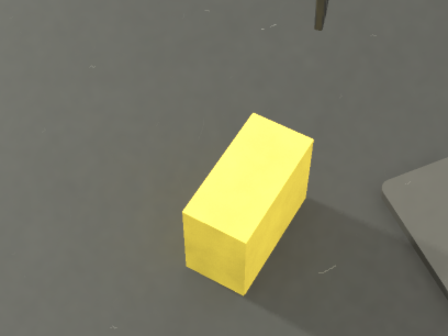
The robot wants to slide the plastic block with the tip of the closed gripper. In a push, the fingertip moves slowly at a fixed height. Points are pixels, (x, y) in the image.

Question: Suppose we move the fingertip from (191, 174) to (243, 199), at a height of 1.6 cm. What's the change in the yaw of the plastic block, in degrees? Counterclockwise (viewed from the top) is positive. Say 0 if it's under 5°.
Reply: -6
